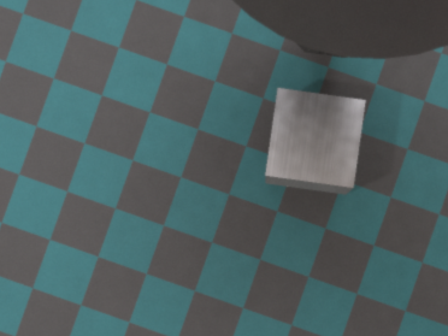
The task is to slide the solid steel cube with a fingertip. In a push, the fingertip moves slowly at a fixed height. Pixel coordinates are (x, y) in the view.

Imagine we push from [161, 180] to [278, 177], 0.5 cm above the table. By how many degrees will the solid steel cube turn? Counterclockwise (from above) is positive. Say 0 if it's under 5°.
18
